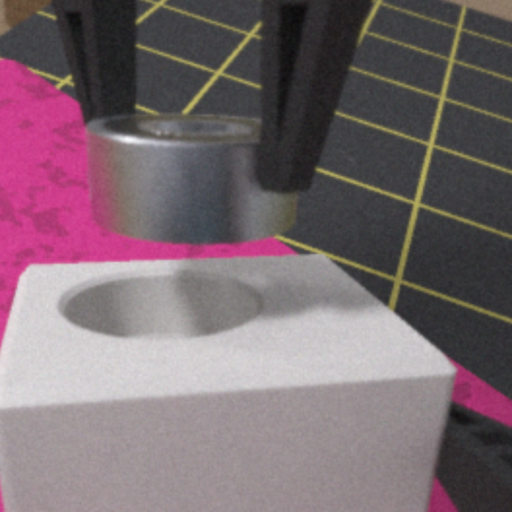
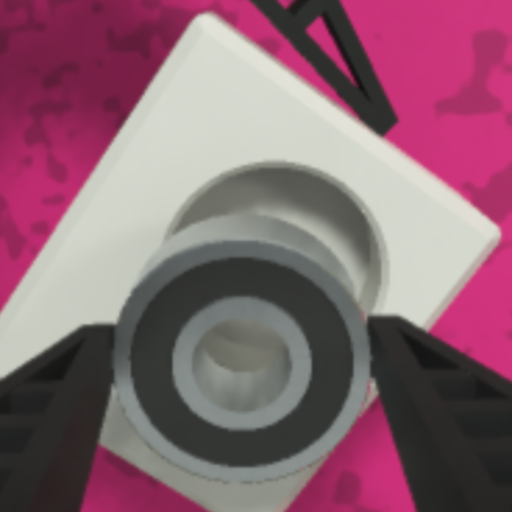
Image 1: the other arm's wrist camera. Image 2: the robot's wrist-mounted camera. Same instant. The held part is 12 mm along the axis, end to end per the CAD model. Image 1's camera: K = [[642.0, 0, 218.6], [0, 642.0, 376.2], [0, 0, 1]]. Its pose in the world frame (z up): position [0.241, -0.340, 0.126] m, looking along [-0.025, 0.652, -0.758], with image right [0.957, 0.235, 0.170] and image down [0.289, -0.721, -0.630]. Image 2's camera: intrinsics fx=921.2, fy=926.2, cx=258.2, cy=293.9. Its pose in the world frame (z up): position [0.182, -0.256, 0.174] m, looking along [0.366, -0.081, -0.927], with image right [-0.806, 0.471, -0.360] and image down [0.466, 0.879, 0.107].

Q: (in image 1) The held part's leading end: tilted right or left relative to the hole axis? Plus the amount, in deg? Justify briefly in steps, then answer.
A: Leading end at [193, 214]
10 mm back along its center line: [194, 143]
If it were straight, that would be at [193, 143]
The difference has a component of 1.1 px right
At about 7.15 px/mm, that's 1.1 / 7.15 = 0.2 mm
Its rear end leans asin(0.2 / 10) = 1° that way, so its leading end points left
=> 1 deg left
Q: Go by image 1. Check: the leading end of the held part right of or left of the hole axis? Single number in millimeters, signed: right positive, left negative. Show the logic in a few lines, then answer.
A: Leading end at [193, 214], hole at [161, 299]
Gap along the axis ≈ 13.5 mm
Pushed straight in, it lands at [193, 301]
Its miss has a component of 31.8 px right
Scale that way ≈ 6.37 px/mm
Offset = 31.8 / 6.37 = 5.0 mm
=> 5.0
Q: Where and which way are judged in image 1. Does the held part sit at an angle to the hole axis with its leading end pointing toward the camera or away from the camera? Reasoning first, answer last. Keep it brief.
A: If it were straight, the held part would be seen about 77° from end-on
It's seen about 76° from end-on
Its rear end leans 77 - 76 = 1° toward the camera, so its leading end points away from the camera
=> Away
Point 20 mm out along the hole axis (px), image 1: [158, 167]
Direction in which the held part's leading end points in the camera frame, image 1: [-0.03, 0.88, 0.48]
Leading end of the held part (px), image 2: [244, 330]
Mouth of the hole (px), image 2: [273, 277]
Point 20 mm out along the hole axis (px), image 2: [280, 326]
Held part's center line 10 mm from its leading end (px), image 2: [242, 359]
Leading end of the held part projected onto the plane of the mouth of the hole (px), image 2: [242, 297]
